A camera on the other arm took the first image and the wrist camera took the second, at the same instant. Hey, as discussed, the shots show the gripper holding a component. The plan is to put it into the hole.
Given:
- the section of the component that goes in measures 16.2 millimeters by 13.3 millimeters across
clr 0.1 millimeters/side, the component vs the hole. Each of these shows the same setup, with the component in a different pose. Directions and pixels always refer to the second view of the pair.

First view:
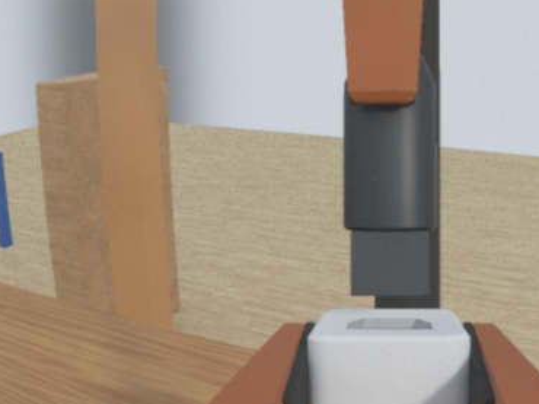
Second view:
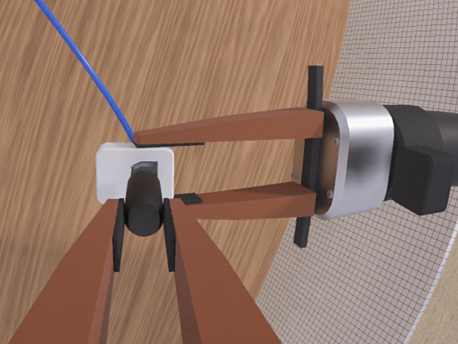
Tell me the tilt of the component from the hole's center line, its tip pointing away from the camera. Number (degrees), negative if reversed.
0.0
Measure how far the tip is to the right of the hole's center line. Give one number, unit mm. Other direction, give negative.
0.0
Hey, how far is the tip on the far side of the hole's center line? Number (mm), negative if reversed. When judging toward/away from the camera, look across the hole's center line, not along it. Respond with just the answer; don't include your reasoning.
0.0
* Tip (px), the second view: (143, 181)
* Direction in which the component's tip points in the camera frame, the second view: [0.00, -0.18, 0.98]
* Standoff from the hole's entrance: 6.8 mm

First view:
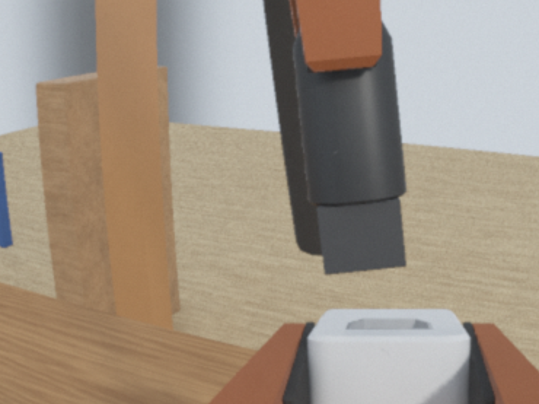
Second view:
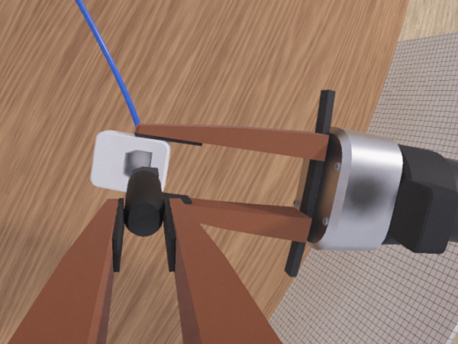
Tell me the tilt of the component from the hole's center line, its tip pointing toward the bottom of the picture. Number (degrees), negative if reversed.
-6.8
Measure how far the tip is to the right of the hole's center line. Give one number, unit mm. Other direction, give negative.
5.8
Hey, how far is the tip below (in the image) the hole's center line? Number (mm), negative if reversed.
6.0
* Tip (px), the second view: (143, 181)
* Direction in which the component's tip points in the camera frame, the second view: [0.00, -0.18, 0.98]
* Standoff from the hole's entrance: 13.5 mm

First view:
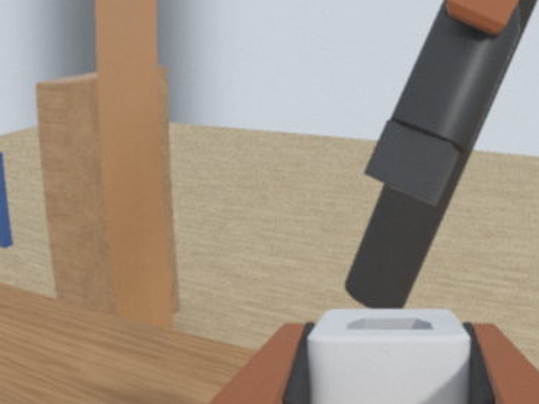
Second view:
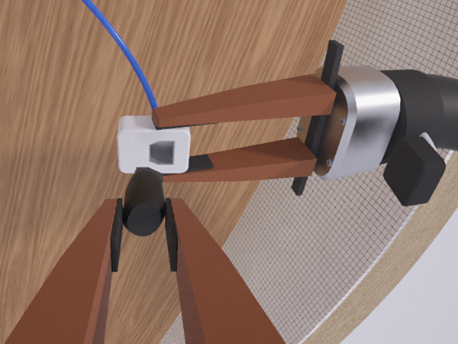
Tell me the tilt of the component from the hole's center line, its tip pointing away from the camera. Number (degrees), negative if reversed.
23.8
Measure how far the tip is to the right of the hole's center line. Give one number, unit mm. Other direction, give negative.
-10.3
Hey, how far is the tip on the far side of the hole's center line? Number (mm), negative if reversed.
-3.6
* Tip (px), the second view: (143, 181)
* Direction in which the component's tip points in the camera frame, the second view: [0.00, -0.18, 0.98]
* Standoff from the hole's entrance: 28.8 mm

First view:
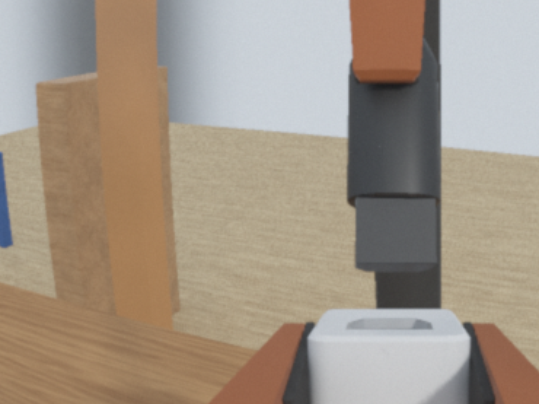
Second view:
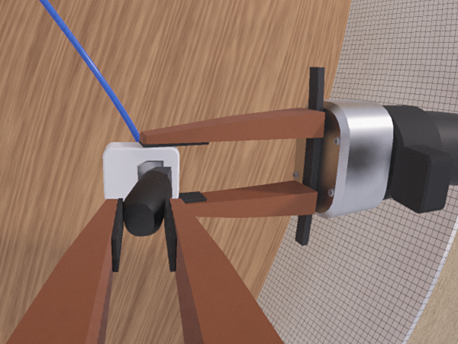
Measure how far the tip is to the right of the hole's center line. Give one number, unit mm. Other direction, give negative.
4.9
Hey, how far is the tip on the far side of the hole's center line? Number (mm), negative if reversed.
-0.5
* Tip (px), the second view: (159, 181)
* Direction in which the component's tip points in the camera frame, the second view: [0.20, -0.17, 0.96]
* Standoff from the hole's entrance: 12.5 mm

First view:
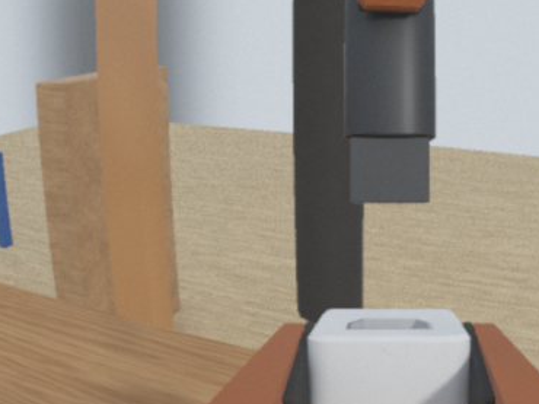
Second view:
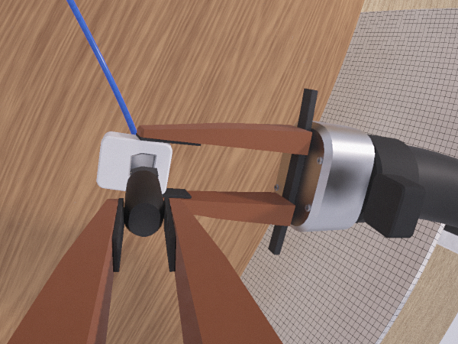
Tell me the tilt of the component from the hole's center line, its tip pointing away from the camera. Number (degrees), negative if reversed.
-0.2
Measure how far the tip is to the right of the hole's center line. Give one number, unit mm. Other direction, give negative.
0.0
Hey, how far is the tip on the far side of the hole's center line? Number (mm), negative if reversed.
-0.1
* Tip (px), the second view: (142, 180)
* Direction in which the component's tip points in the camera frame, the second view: [-0.02, -0.18, 0.98]
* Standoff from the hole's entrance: 26.0 mm

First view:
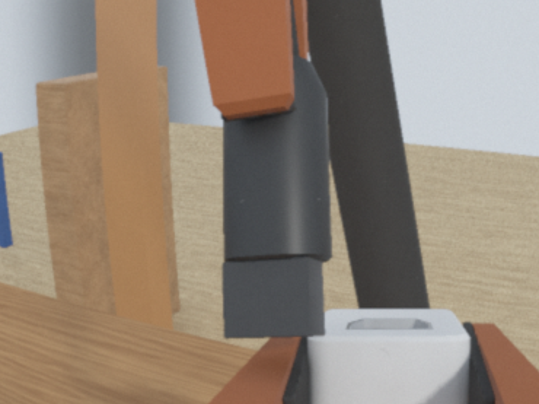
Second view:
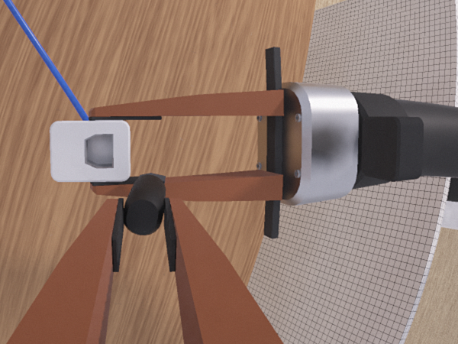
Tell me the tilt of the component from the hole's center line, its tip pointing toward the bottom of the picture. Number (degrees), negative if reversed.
-2.9
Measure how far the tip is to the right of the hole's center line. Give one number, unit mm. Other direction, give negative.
26.7
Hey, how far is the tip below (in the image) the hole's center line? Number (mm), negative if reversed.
19.3
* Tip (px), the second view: (150, 187)
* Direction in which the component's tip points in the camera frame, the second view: [0.07, -0.08, 0.99]
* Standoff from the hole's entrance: 1.5 mm
